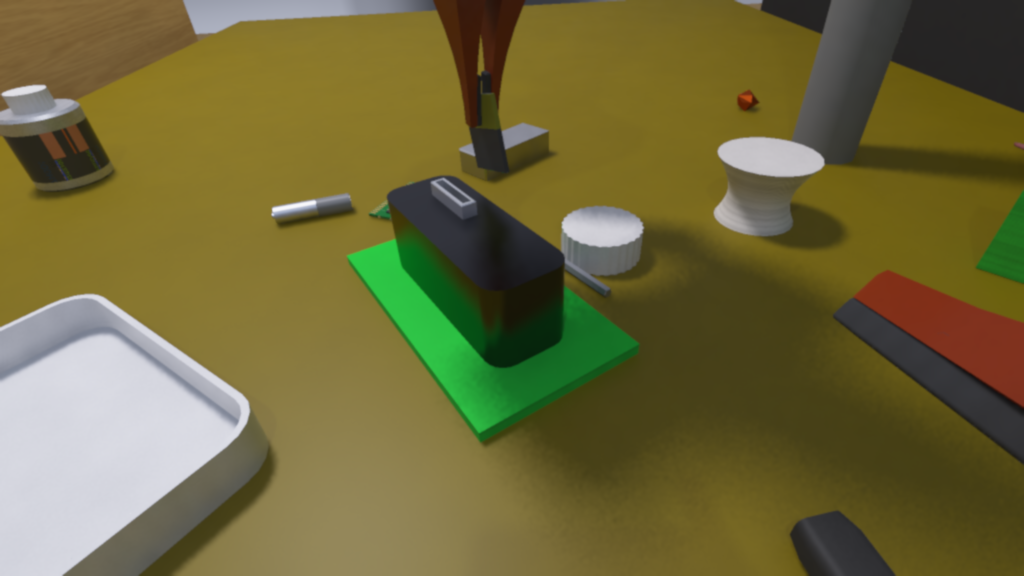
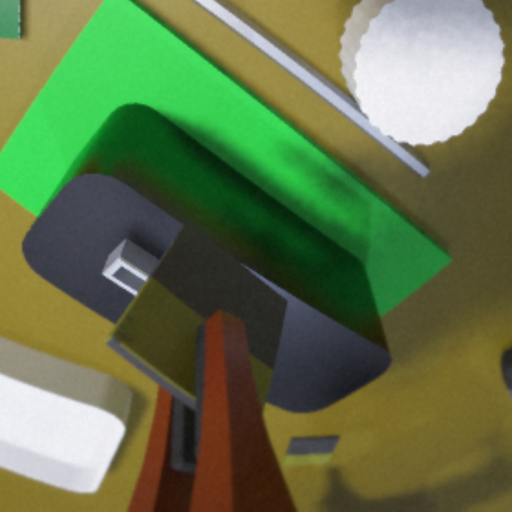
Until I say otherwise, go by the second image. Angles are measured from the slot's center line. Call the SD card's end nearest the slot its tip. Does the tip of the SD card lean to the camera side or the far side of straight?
It leans to the far side, by 6°.

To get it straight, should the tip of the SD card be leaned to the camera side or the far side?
Lean it 6° to the camera side.

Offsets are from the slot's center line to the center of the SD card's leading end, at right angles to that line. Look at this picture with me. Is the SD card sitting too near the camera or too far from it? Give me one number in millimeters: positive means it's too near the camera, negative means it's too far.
+16.5 mm

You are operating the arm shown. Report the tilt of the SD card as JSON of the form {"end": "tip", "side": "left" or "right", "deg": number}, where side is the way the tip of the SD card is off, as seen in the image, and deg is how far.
{"end": "tip", "side": "right", "deg": 12}

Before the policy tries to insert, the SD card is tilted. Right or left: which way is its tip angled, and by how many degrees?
Right, 12 degrees

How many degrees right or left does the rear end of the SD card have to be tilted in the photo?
12° right.

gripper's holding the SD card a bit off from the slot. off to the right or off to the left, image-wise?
to the right

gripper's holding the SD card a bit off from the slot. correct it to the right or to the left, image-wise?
to the left

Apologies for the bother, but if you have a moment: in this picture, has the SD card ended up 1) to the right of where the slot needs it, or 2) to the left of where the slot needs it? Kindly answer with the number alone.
1
